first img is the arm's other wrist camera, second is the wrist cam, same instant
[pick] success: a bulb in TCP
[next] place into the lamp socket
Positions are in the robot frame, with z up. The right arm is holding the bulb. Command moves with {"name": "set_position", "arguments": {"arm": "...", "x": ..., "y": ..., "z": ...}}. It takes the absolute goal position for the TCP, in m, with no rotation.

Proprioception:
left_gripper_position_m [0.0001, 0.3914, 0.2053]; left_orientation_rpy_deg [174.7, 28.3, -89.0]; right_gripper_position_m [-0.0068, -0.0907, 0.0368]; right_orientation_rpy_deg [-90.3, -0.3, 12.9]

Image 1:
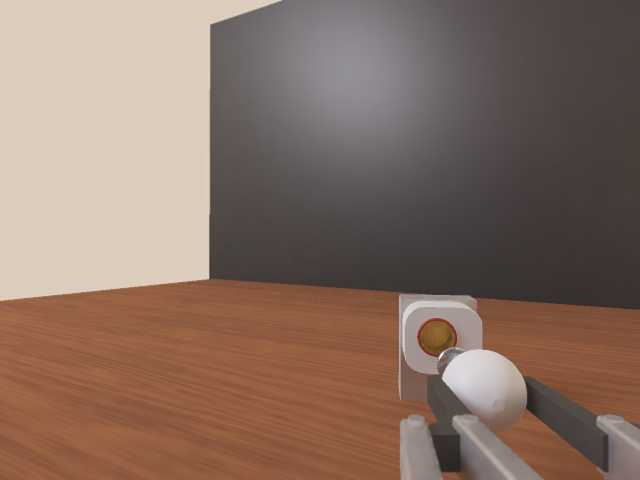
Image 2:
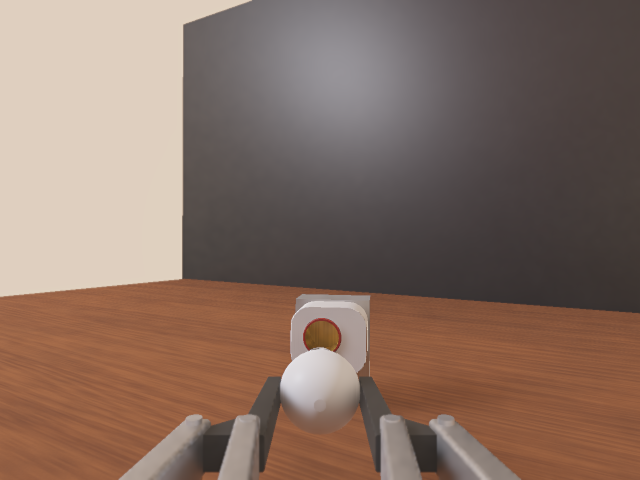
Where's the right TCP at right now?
[-0.0068, -0.0907, 0.0368]
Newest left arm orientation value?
[174.7, 28.3, -89.0]
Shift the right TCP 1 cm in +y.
{"name": "set_position", "arguments": {"arm": "right", "x": -0.0068, "y": -0.0807, "z": 0.0368}}
